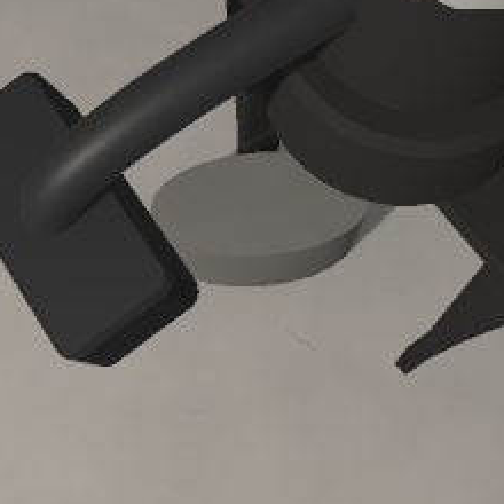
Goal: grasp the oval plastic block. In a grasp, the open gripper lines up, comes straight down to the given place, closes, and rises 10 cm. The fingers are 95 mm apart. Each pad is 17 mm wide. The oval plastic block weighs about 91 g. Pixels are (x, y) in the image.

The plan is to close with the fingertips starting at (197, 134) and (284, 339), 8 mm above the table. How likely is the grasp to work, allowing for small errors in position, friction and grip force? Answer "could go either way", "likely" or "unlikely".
likely
